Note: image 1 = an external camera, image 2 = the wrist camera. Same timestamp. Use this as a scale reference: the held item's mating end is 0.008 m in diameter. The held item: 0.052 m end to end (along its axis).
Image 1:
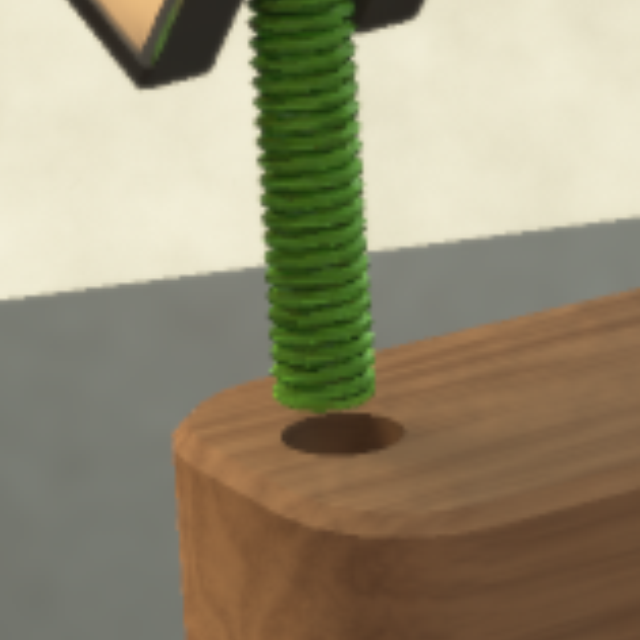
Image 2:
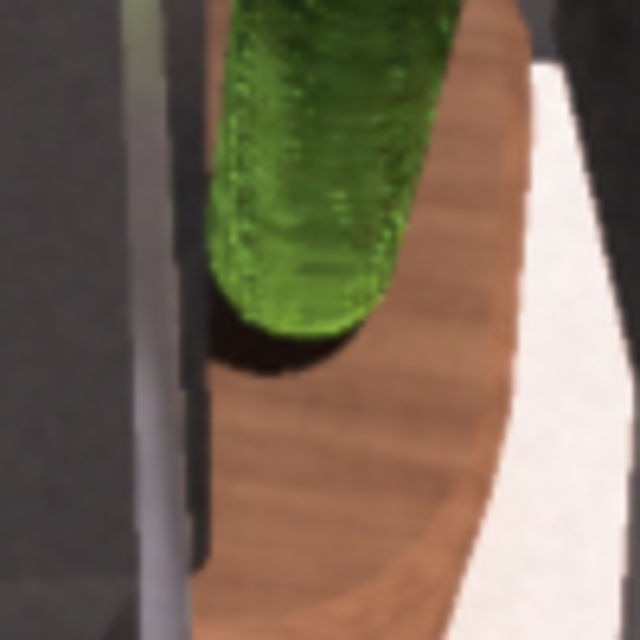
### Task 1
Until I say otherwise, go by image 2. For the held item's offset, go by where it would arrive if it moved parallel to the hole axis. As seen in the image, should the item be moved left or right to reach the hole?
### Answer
Left

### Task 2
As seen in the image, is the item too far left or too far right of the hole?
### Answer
Too far right
